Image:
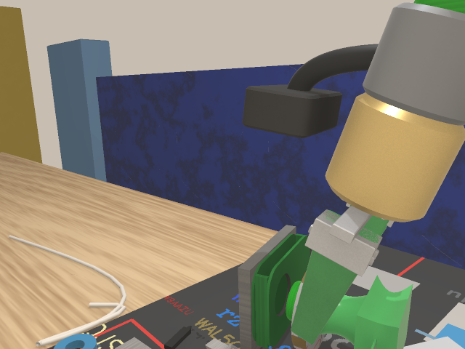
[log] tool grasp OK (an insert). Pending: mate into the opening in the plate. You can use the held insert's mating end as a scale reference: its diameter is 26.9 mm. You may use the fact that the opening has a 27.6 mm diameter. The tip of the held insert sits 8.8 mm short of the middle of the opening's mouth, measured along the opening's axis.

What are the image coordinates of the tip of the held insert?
[293, 299]
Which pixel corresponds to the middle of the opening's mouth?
[283, 294]
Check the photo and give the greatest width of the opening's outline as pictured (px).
41
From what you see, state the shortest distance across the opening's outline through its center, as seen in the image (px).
13
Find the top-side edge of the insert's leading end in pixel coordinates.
[297, 281]
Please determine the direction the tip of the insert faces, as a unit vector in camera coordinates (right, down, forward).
[-0.85, -0.13, 0.50]
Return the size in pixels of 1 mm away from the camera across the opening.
0.5
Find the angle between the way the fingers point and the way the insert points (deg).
72
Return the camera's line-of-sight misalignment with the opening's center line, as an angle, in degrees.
72
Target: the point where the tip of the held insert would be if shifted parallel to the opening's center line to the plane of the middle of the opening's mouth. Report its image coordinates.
[281, 297]
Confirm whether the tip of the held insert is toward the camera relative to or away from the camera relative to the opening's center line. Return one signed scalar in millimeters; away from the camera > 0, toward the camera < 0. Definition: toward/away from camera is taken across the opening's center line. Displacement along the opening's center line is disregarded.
-2.5
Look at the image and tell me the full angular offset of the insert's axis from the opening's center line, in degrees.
3
